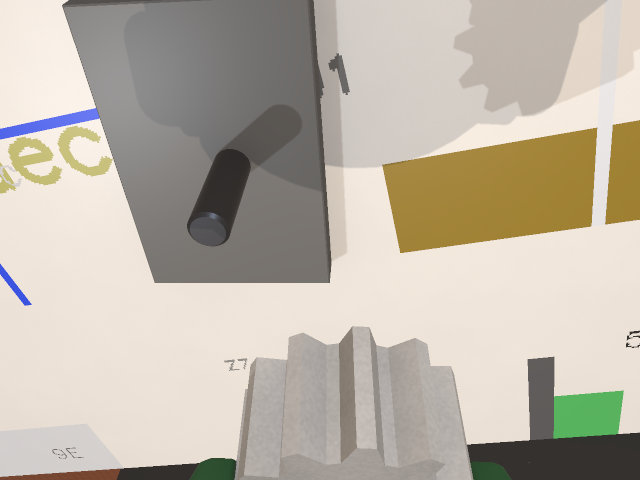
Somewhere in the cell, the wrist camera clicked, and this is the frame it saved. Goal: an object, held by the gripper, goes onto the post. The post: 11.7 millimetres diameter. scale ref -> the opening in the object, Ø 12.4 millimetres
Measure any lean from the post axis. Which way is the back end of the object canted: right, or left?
It's canted right.
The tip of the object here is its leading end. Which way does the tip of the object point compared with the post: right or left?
Left
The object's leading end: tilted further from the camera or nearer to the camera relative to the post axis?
nearer
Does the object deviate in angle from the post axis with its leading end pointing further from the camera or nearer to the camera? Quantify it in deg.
nearer, 5 degrees
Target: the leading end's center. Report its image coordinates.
x=349, y=389
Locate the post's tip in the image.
x=207, y=231
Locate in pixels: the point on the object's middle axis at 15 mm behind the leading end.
x=351, y=461
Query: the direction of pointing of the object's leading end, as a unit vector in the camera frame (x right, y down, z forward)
[0.01, -0.70, 0.72]
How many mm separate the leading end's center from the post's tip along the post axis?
45.0 mm
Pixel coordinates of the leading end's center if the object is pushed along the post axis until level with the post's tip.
x=354, y=250
